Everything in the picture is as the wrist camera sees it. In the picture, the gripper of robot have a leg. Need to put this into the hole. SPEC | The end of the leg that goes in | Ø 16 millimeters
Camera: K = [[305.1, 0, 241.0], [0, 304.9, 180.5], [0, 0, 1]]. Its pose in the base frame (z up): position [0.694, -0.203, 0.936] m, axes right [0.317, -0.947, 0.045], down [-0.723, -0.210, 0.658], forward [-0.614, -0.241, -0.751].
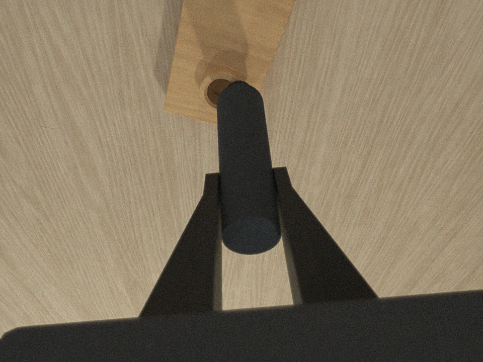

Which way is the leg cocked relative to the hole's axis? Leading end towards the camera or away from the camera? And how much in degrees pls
0.0°

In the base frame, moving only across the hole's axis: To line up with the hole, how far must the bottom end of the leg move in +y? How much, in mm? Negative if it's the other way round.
9.4

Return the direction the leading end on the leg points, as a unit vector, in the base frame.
[0.00, 0.00, -1.00]

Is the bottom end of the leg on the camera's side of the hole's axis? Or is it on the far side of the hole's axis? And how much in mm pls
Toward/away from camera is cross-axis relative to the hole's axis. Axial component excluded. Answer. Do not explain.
camera's side, 0.1 mm

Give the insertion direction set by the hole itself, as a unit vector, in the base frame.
[0.00, 0.00, -1.00]

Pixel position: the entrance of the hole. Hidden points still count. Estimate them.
(221, 93)

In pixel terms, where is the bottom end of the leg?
(239, 93)

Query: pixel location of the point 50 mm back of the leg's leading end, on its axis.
(243, 143)

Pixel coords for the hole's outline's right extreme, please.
(235, 93)

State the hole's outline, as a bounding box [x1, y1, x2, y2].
[206, 79, 235, 107]

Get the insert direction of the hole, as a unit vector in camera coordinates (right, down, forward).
[-0.04, -0.66, 0.75]

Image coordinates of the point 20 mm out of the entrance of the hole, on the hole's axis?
(221, 111)

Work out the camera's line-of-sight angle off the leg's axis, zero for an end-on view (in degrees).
25.3°

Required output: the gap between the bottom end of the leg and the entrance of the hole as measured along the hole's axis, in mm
0.1 mm

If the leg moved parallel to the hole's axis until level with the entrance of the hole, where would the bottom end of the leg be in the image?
(238, 93)
